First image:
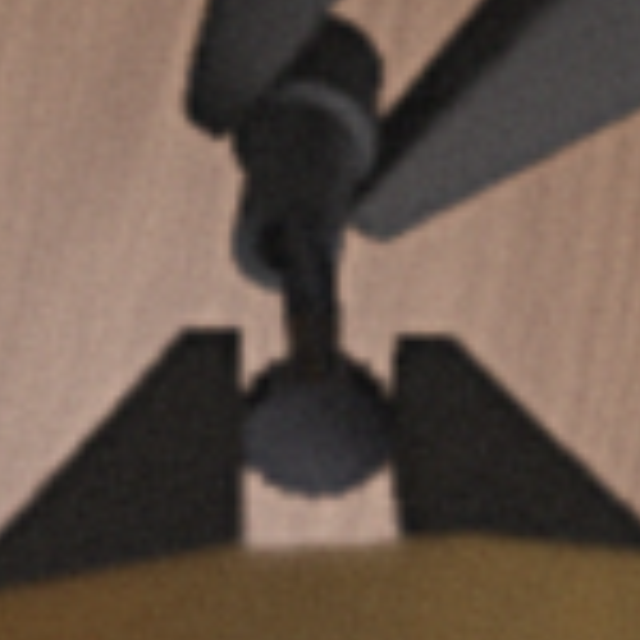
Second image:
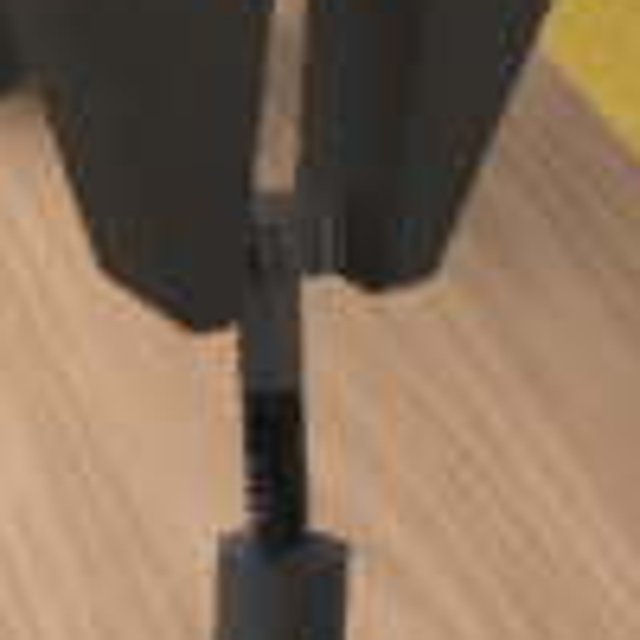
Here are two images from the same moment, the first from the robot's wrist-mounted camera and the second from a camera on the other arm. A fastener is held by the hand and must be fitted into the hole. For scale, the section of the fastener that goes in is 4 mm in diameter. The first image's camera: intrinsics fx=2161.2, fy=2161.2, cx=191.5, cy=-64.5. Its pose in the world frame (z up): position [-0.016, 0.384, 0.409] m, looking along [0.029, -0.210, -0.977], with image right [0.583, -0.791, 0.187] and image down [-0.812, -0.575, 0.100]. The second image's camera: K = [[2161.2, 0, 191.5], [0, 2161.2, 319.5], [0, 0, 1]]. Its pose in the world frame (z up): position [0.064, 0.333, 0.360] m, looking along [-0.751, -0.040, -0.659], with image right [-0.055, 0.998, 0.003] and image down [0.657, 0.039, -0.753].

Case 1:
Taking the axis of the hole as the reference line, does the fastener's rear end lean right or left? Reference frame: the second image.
Left
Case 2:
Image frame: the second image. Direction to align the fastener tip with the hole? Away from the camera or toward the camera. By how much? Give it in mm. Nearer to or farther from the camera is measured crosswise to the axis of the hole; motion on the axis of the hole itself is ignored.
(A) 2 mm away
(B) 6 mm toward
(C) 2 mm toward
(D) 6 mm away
A
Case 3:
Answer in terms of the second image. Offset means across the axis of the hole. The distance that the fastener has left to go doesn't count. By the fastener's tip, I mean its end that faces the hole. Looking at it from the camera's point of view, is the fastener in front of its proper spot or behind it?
front
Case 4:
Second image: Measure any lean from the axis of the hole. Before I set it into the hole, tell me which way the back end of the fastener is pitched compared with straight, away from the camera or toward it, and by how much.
Toward the camera by 4°
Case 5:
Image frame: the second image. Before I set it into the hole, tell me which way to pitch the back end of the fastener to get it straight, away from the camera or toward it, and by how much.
Away from the camera by 4°
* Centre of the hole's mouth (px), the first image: (286, 249)
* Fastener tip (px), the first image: (309, 238)
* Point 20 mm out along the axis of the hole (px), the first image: (255, 441)
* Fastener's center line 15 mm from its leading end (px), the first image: (315, 381)
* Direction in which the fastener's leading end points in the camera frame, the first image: [0.02, -0.49, 0.87]
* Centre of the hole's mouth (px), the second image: (284, 546)
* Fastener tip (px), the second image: (279, 545)
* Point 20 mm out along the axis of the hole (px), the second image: (301, 221)
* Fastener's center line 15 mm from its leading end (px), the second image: (268, 302)
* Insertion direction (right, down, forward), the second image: [-0.04, 0.98, 0.20]
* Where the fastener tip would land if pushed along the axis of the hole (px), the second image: (278, 557)
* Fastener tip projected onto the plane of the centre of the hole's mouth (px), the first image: (310, 232)
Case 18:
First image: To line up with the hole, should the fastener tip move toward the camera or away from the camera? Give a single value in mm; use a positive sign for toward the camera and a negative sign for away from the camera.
-2
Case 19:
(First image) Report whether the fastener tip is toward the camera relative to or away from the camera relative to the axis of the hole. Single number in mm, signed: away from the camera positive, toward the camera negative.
-2
